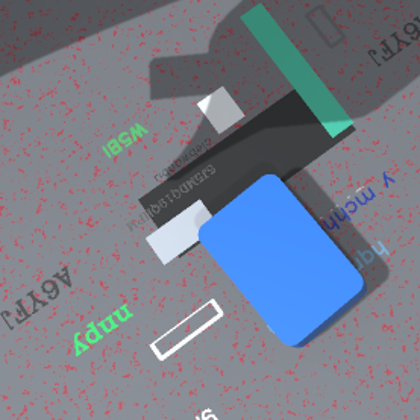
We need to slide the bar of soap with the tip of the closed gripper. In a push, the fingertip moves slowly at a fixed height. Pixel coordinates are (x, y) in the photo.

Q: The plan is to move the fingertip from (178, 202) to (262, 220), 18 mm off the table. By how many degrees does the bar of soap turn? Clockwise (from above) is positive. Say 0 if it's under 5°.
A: 13
